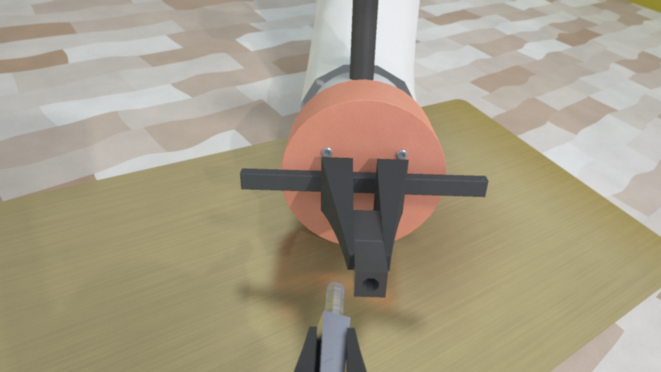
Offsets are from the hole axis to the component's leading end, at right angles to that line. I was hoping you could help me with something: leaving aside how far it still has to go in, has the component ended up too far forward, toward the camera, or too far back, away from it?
forward
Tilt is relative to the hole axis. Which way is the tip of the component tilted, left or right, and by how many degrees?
Right, 2.0 degrees
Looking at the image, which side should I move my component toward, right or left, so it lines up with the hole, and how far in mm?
Right, 11.3 mm
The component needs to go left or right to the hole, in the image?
Right
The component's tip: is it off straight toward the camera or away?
Toward, by 1.7°.
